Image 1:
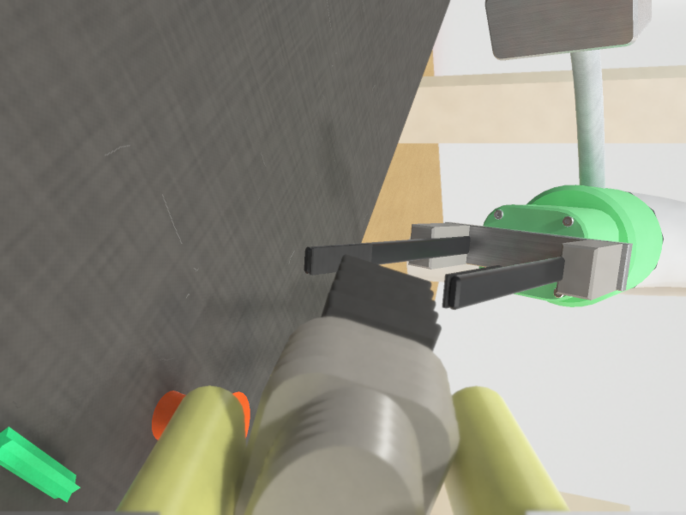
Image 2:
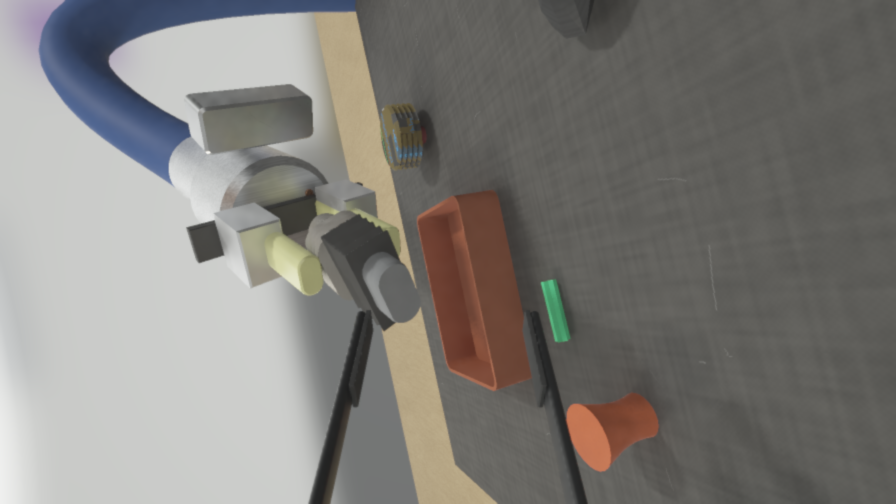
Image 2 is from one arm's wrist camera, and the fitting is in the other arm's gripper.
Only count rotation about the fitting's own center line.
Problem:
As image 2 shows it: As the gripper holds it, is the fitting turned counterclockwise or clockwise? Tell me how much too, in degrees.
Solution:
16.8° counterclockwise
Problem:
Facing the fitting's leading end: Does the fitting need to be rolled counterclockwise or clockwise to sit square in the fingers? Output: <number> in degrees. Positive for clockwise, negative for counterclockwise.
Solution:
16.8
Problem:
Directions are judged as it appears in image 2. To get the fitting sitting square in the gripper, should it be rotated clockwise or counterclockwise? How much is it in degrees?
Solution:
16.8° clockwise
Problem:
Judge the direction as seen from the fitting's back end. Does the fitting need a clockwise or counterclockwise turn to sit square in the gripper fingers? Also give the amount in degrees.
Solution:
16.8° counterclockwise
